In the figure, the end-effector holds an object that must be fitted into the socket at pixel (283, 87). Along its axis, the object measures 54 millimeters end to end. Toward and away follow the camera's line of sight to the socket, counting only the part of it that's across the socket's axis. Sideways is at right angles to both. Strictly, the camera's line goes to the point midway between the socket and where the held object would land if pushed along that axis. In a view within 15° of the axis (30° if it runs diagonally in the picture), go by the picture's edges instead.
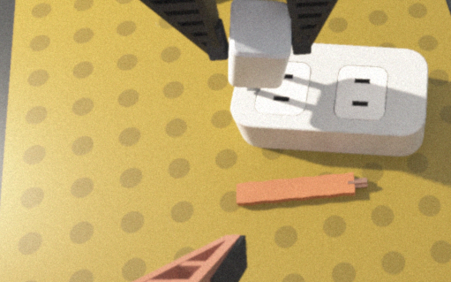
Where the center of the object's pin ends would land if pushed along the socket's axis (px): x=254, y=79
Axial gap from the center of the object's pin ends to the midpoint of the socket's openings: 2.2 mm
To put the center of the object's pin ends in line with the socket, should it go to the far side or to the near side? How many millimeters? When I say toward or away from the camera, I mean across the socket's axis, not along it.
Near side, 9.0 mm
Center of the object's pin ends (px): x=253, y=77
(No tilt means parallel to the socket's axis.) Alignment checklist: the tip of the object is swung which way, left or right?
left
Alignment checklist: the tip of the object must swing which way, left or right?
right
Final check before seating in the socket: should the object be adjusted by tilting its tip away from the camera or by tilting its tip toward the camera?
It should be adjusted by tilting its tip 15.2° toward the camera.
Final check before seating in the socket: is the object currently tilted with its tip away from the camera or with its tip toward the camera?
It is tilted with its tip 15.2° away from the camera.
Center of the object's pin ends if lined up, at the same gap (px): x=282, y=84
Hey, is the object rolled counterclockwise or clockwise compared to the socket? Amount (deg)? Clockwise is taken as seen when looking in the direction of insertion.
Counterclockwise, 8.9°
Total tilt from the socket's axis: 18.7°
